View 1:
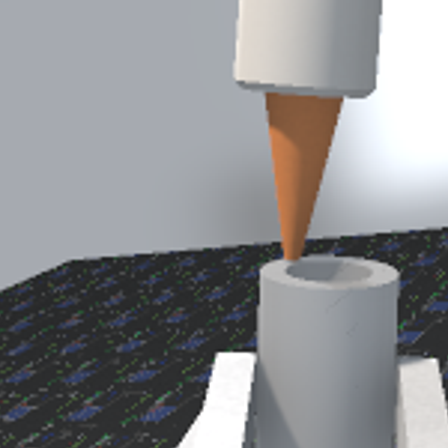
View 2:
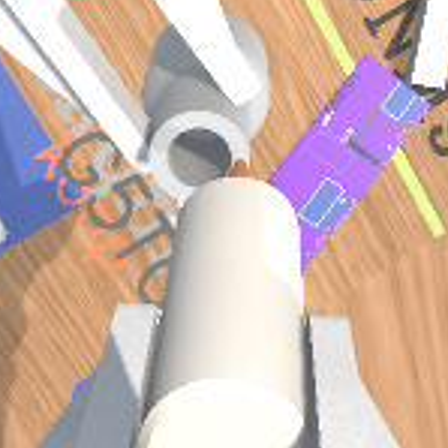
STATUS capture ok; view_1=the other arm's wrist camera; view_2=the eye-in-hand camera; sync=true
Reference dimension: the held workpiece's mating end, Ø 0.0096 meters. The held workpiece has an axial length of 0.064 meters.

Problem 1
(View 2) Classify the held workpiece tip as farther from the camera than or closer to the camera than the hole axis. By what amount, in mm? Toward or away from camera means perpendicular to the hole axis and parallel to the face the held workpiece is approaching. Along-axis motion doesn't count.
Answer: Farther, 0.7 mm

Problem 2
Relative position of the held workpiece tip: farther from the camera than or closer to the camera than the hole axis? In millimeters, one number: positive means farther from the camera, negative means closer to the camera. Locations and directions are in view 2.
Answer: 0.7

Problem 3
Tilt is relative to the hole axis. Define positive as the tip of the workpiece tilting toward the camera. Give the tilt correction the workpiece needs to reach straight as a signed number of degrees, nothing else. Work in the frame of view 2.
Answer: -2

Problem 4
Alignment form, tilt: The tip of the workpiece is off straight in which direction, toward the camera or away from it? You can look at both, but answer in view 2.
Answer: The tip is off straight by 2° toward the camera.
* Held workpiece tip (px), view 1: x=292, y=258
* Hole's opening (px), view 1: x=329, y=271
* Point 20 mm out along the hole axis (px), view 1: x=334, y=97
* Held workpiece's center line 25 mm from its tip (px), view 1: x=307, y=50
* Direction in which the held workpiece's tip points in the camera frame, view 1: [-0.07, 1.00, 0.02]
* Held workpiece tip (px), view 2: x=240, y=165
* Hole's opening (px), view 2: x=199, y=158
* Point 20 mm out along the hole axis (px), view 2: x=193, y=215
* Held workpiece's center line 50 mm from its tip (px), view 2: x=229, y=367
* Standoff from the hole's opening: 0.2 mm
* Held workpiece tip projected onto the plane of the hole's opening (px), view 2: x=240, y=164
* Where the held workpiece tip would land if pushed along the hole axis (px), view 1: x=292, y=260

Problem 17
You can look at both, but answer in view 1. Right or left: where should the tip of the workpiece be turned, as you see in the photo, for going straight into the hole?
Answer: right

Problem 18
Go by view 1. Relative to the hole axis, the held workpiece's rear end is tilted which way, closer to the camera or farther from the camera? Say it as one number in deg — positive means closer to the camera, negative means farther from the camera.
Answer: -1
